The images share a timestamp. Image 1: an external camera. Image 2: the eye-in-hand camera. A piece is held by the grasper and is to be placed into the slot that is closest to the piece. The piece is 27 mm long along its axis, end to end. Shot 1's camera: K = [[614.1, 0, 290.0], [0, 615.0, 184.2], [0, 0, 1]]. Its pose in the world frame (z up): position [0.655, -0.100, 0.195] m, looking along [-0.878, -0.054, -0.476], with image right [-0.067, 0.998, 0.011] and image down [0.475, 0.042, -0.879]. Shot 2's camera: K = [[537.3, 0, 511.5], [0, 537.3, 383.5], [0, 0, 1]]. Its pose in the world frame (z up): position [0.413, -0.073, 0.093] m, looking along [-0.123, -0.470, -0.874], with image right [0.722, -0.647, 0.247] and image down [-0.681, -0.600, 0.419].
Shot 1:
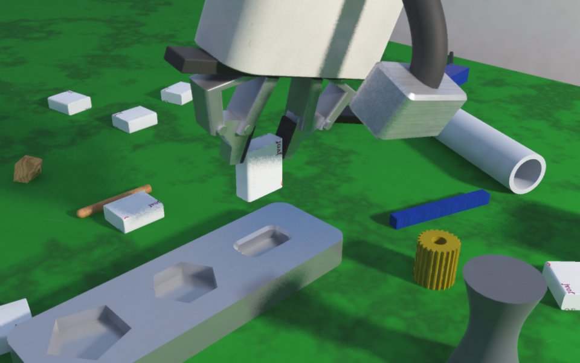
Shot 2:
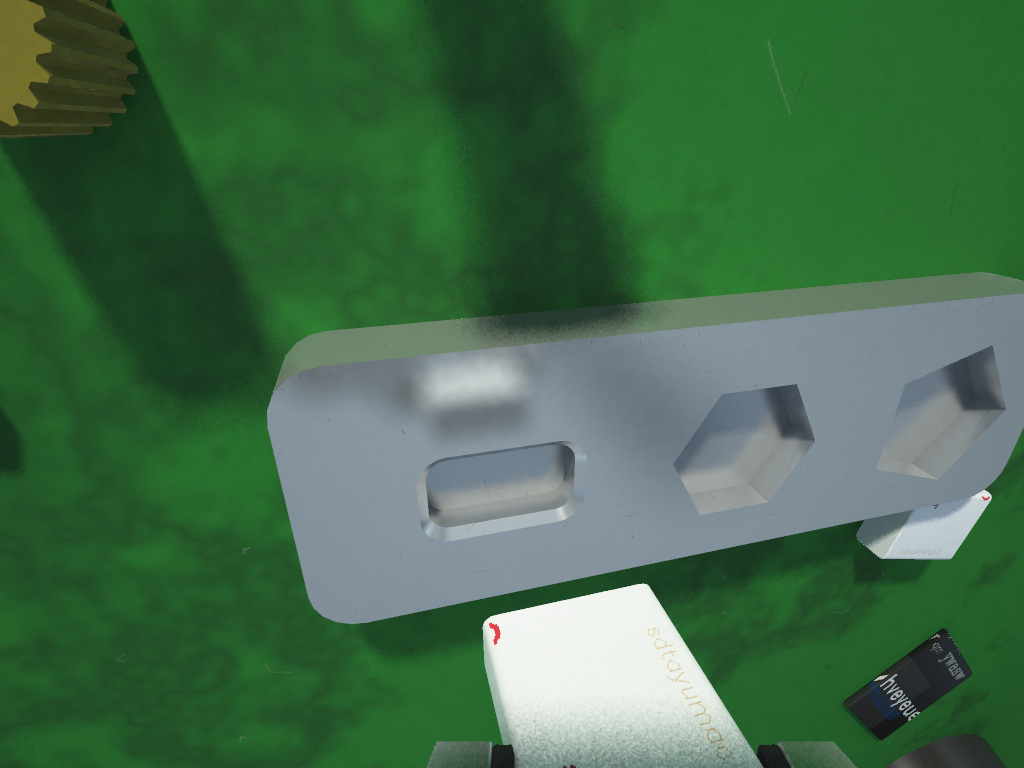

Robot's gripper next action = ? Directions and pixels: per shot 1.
It's lined up and straight, so push it straight in.
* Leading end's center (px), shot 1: [259, 191]
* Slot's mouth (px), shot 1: [263, 240]
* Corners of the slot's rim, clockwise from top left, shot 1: [233, 245], [272, 225], [292, 235], [252, 257]
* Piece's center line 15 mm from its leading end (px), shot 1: [259, 164]
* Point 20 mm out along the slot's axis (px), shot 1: [262, 207]
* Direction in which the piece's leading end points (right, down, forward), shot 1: [-0.01, 0.88, 0.48]
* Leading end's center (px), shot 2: [567, 624]
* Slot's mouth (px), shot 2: [505, 491]
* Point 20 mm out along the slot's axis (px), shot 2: [536, 571]
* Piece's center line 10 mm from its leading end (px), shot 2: [596, 693]
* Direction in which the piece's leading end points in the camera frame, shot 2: [-0.25, -0.42, 0.87]
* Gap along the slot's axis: 29.8 mm
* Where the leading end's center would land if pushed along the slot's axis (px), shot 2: [512, 493]
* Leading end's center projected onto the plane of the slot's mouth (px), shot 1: [260, 241]
